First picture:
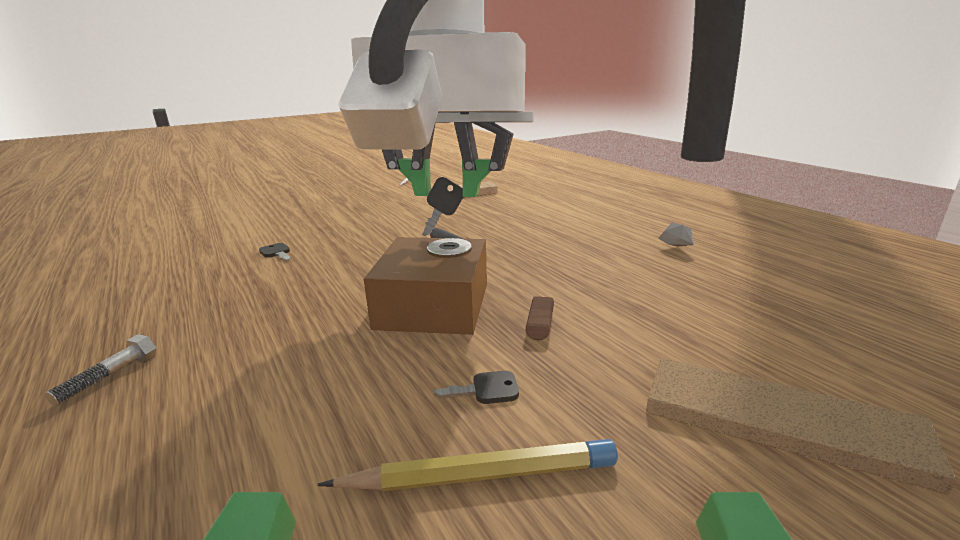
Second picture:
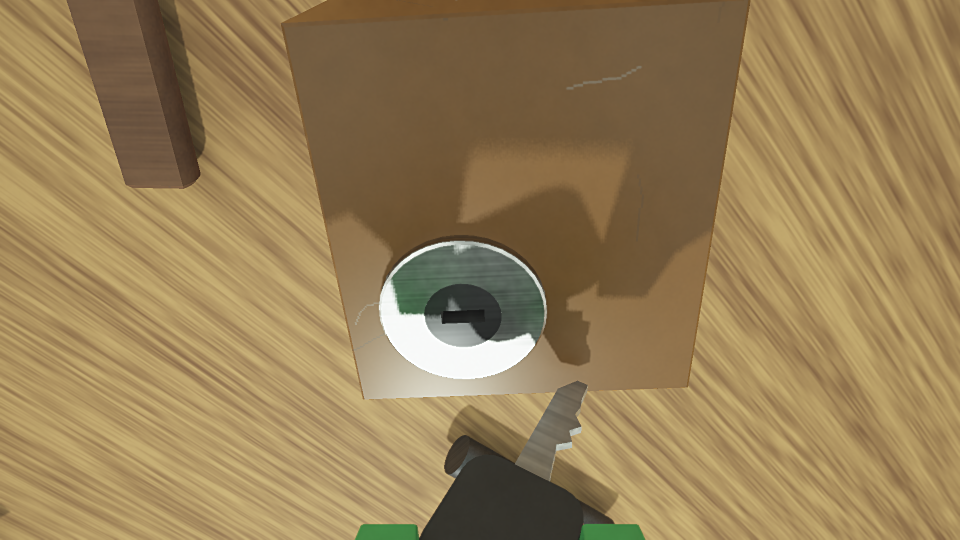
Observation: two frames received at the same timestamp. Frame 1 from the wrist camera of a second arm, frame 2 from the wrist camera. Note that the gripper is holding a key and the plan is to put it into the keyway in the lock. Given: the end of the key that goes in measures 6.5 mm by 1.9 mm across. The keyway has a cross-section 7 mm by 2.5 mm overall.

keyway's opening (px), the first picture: (449,245)
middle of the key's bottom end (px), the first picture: (423,235)
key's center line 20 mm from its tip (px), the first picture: (438,208)
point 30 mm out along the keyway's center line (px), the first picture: (446,197)
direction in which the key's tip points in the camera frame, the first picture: [-0.51, 0.83, 0.23]
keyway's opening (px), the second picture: (462,316)
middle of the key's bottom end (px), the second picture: (582,386)
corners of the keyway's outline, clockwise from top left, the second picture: (440,311), (484,309), (485,321), (441,323)
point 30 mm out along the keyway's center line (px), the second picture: (452,464)
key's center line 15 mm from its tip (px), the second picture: (543,457)
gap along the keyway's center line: 0.0009 m
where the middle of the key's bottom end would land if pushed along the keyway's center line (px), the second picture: (581,382)
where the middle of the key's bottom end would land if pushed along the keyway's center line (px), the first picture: (423,236)

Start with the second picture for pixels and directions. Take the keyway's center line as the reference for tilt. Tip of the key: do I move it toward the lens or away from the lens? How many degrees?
Away from the lens, 13°

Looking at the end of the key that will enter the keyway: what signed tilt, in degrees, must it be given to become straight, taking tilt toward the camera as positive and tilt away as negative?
-13°

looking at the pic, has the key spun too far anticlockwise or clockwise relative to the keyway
clockwise

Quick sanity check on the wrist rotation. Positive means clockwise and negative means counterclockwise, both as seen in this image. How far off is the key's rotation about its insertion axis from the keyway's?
3°

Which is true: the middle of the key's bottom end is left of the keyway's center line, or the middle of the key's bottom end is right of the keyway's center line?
right

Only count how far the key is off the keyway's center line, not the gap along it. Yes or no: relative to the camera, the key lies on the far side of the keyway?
Yes

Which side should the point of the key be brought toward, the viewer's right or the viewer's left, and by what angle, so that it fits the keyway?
The viewer's left, 31°

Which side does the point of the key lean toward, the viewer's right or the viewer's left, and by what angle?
The viewer's right, 31°

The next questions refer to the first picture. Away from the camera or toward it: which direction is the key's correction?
Toward the camera.

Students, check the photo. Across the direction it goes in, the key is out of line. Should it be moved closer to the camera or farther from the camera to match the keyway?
Closer
